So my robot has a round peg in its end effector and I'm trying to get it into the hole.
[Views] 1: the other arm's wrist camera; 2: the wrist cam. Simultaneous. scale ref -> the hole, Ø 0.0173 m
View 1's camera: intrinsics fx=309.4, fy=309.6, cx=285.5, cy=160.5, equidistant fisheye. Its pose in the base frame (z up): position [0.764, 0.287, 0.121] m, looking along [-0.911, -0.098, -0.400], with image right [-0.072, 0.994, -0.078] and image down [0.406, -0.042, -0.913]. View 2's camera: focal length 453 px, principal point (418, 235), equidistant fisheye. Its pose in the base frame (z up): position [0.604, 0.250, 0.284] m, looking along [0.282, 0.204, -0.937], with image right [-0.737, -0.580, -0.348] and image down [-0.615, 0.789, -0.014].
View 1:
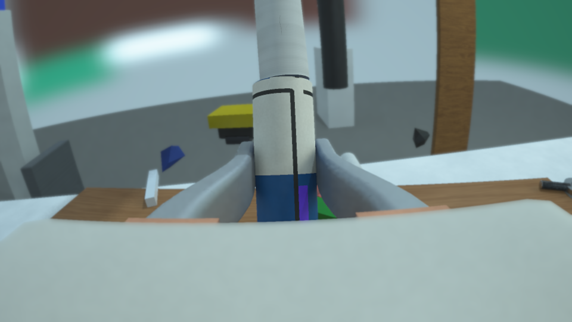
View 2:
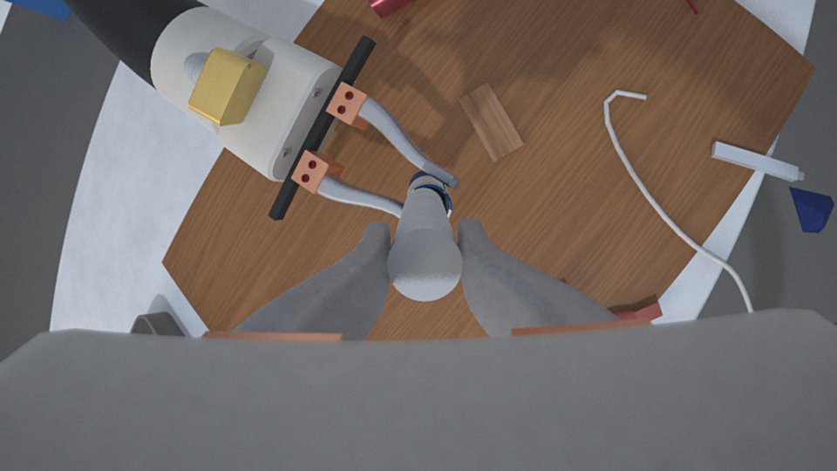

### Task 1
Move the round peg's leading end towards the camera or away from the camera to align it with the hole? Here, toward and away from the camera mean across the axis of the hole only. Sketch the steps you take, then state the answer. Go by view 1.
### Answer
Tip at (284, 81), hole at (282, 84)
Gap along the axis ≈ 0.6 mm
Pushed straight in, it lands at (284, 82)
Its miss has a component of 1.5 px towards the camera
Scale that way ≈ 0.8 px/mm
Offset = 1.5 / 0.8 = 1.9 mm
Answer: Away
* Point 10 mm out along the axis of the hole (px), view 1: (281, 56)
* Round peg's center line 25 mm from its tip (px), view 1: (278, 13)
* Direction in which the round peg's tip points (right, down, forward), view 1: [0.09, 1.00, 0.01]
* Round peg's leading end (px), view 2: (423, 207)
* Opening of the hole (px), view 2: (428, 207)
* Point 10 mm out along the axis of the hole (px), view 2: (429, 211)
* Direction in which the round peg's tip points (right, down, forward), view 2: [0.01, -0.19, 0.98]
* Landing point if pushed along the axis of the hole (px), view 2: (423, 207)
